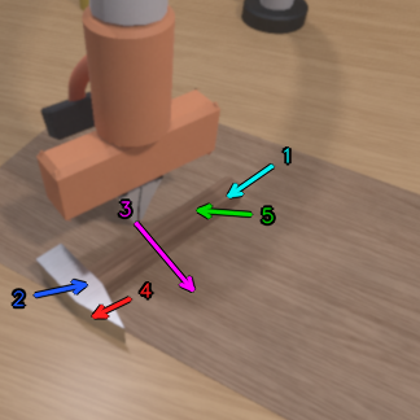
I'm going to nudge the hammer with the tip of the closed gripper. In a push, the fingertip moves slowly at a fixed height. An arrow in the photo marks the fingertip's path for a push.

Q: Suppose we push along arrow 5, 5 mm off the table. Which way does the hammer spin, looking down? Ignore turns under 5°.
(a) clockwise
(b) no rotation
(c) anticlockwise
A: c

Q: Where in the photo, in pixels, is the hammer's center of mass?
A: (89, 282)

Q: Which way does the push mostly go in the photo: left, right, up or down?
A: left
